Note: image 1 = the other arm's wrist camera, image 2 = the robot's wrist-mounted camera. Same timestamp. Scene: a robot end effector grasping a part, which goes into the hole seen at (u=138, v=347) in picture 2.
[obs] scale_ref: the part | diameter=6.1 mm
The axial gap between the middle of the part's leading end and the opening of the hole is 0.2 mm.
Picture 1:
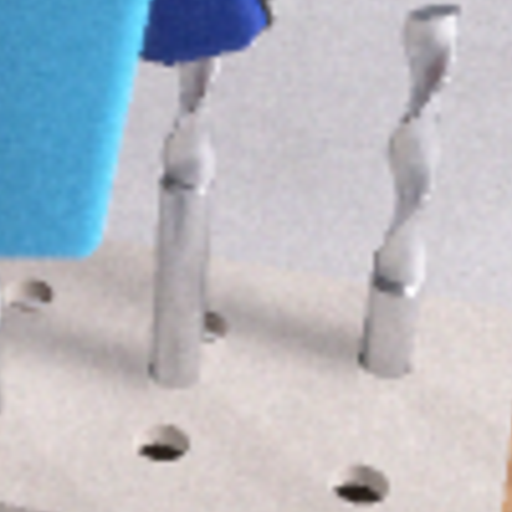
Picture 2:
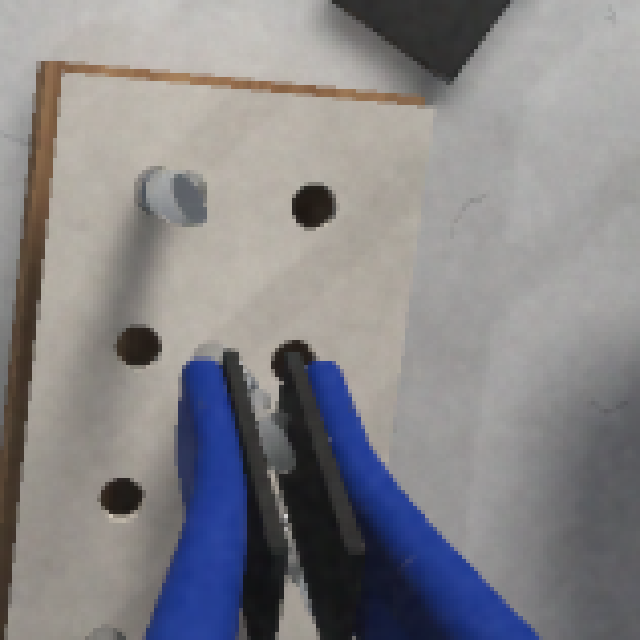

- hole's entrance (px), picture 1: (201, 326)
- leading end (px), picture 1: (174, 376)
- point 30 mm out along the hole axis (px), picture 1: (215, 124)
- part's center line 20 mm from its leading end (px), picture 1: (183, 241)
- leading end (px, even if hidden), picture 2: (212, 362)
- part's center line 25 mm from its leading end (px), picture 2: (232, 388)
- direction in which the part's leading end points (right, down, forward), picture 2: [0.03, -0.14, 0.99]
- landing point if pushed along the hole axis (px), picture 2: (212, 362)
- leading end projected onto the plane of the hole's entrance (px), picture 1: (174, 378)

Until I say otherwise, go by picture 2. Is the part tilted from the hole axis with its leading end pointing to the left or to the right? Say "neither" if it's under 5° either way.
neither

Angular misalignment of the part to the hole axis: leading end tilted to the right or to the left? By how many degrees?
1° right

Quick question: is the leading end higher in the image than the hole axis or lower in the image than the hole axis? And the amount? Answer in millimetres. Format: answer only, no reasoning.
2.1 mm lower

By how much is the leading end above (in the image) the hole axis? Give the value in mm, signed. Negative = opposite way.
-2.1

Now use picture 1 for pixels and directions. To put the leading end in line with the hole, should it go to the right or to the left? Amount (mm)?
2.8 mm right

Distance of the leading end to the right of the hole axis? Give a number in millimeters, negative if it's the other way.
-2.8
